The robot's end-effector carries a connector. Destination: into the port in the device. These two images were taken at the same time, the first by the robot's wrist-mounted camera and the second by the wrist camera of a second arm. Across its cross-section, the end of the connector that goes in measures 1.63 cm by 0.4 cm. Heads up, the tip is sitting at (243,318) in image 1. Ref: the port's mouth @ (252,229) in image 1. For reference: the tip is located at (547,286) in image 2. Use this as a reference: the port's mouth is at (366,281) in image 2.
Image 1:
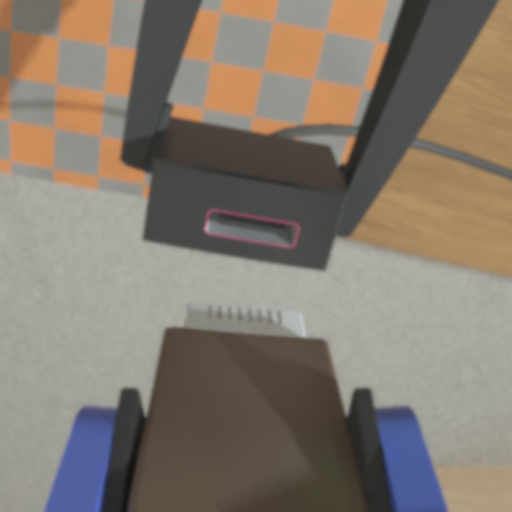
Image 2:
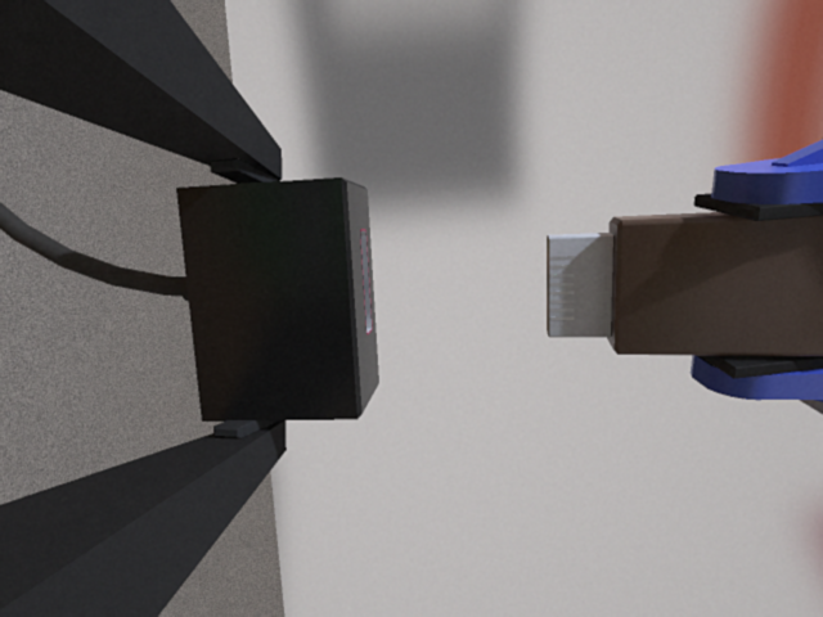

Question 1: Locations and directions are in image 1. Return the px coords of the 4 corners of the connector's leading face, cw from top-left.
(187,301), (301,310), (297,334), (185,324)
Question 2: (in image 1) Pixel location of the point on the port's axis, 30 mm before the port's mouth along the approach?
(254,325)
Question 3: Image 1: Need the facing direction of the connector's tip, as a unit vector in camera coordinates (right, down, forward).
[-0.01, -0.21, 0.98]
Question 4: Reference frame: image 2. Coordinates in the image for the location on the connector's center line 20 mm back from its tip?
(680,283)
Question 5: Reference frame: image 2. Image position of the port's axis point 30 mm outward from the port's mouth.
(547,274)
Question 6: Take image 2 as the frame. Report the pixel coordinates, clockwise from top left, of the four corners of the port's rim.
(360,230), (365,230), (371,328), (366,334)
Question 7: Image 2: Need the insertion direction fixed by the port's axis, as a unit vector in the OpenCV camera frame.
[-0.99, 0.04, 0.10]
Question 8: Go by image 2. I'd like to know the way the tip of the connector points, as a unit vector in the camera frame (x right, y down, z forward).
[-0.98, 0.01, 0.20]
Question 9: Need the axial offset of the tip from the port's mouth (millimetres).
29.9
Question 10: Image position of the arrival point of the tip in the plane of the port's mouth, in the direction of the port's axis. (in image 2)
(365,293)
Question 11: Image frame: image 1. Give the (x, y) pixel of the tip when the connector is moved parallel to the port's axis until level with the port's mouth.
(243,223)
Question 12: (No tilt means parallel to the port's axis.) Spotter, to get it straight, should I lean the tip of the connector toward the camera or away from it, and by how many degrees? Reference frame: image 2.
Toward the camera, 5°
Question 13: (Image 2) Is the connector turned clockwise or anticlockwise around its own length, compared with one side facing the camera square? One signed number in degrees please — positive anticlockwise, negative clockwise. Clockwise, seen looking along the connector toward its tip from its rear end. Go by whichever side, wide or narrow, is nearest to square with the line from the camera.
+12
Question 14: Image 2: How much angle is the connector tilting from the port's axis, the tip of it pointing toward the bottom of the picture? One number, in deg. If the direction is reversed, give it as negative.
-1
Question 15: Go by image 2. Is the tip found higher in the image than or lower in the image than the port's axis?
lower
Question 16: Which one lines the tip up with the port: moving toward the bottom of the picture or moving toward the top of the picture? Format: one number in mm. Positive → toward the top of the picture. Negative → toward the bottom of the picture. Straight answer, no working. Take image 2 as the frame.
+1.9
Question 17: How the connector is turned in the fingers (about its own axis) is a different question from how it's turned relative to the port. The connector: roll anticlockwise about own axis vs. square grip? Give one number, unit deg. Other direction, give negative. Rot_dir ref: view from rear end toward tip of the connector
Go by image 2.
-6
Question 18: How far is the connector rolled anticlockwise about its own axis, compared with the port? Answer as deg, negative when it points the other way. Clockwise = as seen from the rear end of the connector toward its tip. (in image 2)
+5
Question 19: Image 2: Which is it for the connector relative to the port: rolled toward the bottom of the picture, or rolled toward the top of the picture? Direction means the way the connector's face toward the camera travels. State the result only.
down
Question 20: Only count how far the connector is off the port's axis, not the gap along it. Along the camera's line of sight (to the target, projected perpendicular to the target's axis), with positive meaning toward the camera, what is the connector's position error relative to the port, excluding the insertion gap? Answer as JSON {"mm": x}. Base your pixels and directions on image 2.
{"mm": 0.7}
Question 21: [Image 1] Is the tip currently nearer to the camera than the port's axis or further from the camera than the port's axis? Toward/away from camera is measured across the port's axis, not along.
nearer
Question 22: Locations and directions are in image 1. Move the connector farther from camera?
Yes
